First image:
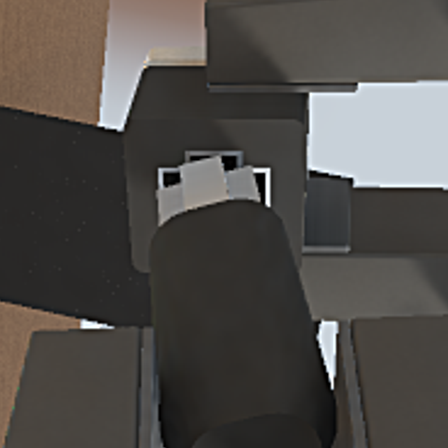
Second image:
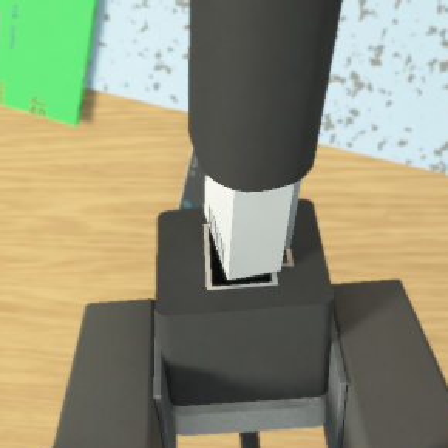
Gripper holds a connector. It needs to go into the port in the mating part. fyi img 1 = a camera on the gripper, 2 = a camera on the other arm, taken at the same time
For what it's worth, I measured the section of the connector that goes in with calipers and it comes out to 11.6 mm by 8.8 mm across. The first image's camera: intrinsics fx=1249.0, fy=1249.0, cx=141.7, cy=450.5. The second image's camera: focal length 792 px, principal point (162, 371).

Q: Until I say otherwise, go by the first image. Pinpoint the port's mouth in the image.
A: (214, 199)

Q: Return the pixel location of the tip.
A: (210, 201)

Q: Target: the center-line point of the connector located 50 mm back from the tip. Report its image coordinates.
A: (248, 423)

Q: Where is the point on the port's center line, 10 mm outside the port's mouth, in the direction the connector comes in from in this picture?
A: (206, 240)

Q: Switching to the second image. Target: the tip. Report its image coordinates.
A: (241, 242)

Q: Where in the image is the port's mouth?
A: (238, 253)

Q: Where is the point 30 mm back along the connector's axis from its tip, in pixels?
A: (261, 16)

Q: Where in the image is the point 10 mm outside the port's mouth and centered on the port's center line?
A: (235, 184)

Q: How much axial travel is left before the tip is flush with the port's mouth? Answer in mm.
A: 1.3 mm

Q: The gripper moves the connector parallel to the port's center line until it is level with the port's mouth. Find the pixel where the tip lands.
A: (241, 250)

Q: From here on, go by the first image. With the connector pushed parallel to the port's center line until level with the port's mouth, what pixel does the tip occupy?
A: (211, 196)

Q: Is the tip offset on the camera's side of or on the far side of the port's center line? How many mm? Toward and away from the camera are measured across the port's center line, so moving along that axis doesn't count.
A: Camera's side, 0.3 mm

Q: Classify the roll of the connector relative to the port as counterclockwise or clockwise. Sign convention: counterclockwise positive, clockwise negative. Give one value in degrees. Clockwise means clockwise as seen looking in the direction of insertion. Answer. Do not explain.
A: 12

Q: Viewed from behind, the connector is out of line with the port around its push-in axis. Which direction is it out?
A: Counterclockwise

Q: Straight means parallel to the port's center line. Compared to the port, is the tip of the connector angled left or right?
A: Left.

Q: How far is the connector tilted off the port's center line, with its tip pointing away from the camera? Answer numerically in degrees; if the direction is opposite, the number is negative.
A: 7

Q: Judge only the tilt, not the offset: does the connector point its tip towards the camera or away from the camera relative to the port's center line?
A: Away

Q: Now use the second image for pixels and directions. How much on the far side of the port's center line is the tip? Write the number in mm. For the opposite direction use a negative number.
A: 0.4
